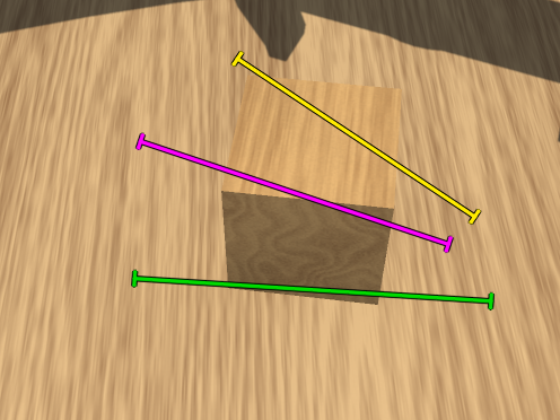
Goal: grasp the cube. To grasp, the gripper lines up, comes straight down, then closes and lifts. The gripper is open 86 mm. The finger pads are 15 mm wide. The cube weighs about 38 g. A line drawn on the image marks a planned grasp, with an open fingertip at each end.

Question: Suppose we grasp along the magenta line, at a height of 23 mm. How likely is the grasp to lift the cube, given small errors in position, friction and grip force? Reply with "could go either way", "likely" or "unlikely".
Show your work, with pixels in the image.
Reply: Open fingertips: (140, 141) and (448, 244)
Way in: clear.
The fingers overlap it by 17 mm from their tips.
Width at the pads: 42 mm
Once gripped, the pads press on it about 10° from head-on.
Weight: about 38 g
Center of mass: (313, 190), 5 mm horizontally from the middle of where it's gripped
The pads can hold that.
Answer: likely
